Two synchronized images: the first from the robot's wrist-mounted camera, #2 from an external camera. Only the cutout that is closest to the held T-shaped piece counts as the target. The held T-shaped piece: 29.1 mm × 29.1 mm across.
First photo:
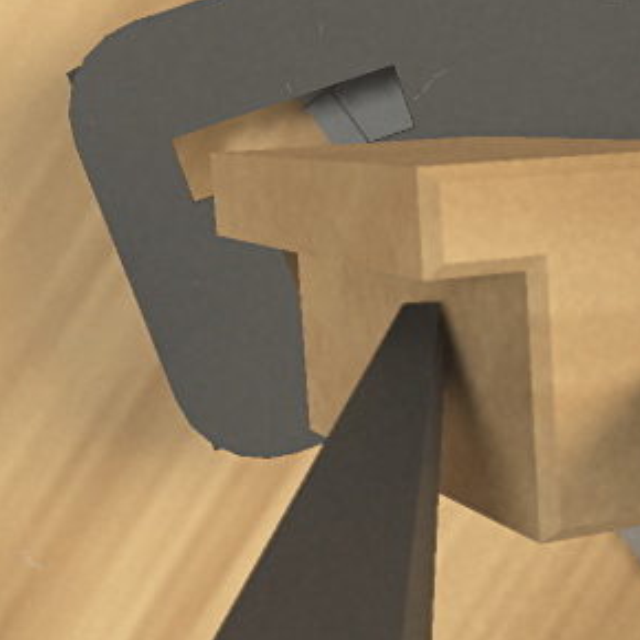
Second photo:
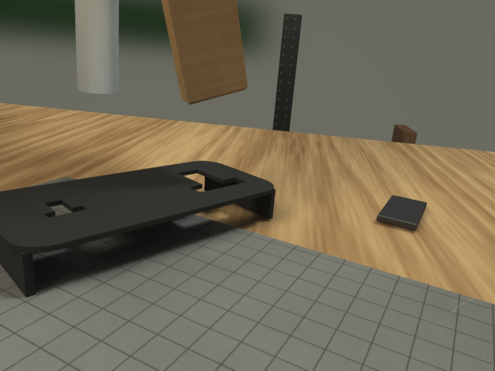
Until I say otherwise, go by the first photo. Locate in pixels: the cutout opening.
(322, 211)
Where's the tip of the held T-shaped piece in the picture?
(355, 283)
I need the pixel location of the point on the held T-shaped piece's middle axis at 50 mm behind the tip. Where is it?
(568, 336)
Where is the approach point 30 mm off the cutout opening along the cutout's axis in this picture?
(340, 245)
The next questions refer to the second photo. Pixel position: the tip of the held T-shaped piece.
(206, 91)
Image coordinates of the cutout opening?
(205, 178)
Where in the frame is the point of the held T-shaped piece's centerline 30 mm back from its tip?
(194, 24)
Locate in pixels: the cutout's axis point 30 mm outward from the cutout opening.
(208, 118)
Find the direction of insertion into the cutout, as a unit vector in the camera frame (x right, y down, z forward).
[-0.08, 0.95, 0.31]
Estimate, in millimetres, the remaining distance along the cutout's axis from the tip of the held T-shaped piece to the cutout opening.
42.4 mm
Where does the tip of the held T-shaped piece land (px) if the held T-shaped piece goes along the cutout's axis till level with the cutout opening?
(202, 177)
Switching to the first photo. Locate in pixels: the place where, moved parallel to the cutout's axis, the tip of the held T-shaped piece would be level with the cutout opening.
(328, 228)
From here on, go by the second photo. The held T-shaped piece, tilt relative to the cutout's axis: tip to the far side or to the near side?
Far side
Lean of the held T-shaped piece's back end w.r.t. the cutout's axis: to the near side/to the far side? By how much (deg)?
Near side, 9°
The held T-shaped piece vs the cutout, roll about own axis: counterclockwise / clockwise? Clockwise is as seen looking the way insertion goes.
Clockwise
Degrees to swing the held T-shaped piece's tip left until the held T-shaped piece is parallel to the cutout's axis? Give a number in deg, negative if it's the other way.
13
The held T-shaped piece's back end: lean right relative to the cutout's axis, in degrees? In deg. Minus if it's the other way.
-13
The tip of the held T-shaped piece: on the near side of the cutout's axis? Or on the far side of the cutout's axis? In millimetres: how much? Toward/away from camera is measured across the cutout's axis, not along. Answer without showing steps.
Far side, 1.8 mm
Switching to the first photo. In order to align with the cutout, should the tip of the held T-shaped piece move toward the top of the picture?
Yes
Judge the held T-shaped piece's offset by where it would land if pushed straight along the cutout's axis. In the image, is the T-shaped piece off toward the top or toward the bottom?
Bottom
